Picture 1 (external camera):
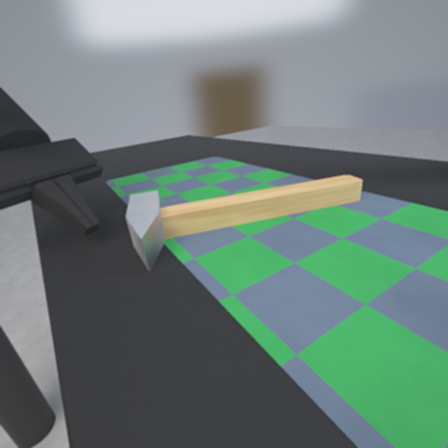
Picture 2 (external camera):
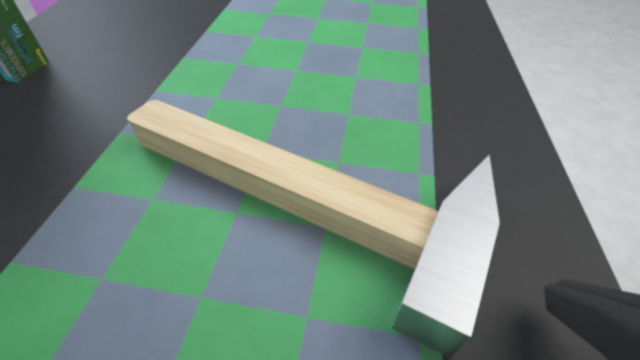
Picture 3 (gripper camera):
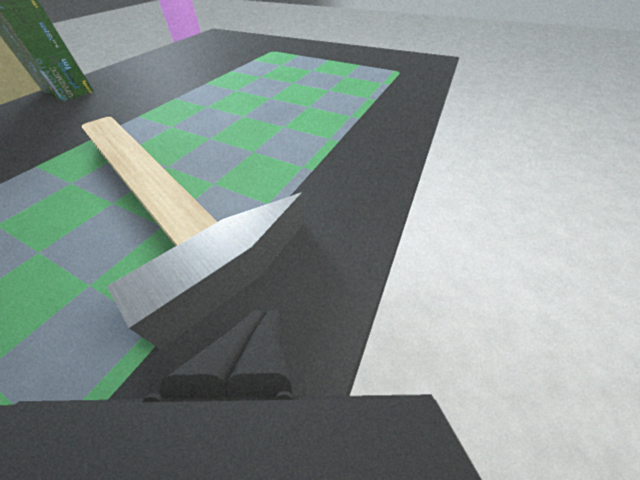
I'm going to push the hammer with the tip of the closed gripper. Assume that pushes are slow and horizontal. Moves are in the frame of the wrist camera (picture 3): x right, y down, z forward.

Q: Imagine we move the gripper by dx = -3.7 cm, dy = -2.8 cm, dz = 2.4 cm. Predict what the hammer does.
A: It slides along with almost no turn.

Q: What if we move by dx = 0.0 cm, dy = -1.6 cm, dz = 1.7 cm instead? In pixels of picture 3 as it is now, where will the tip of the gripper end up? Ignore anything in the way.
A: (273, 284)
